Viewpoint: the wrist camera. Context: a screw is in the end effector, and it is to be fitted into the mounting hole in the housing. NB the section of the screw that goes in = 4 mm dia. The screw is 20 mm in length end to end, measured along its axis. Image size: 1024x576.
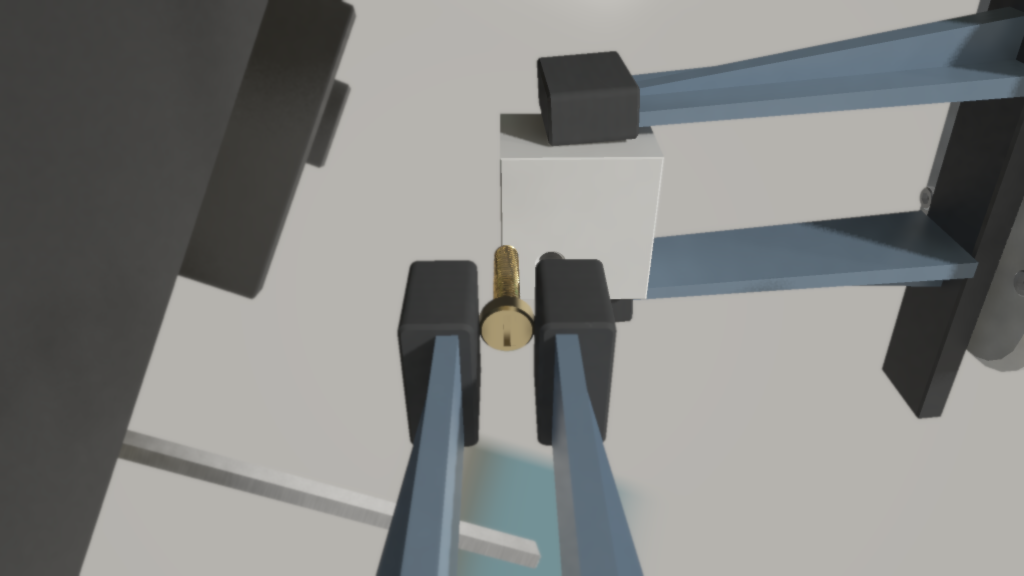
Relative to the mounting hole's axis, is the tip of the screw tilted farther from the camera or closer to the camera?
Farther
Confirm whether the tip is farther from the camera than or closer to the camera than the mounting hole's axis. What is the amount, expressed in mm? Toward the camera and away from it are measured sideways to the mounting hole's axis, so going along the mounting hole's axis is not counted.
Closer, 7 mm
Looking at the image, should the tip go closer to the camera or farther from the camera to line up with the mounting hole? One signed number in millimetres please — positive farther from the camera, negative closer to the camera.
7
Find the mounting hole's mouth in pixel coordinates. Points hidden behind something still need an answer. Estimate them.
(550, 264)
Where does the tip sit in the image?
(506, 255)
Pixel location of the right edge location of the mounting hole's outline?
(563, 263)
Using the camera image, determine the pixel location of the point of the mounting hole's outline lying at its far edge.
(551, 274)
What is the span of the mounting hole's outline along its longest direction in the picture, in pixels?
25 px
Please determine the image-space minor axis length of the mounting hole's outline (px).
21 px
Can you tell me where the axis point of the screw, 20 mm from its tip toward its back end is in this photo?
(506, 329)
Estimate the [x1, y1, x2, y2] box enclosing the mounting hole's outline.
[538, 253, 563, 274]
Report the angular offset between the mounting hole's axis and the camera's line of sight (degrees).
33°
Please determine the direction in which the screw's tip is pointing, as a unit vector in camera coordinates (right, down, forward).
[-0.01, -0.54, 0.84]
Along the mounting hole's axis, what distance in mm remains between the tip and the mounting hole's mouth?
7 mm
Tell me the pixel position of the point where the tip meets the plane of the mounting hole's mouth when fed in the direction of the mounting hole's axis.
(505, 231)
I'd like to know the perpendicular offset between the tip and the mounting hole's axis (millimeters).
10 mm
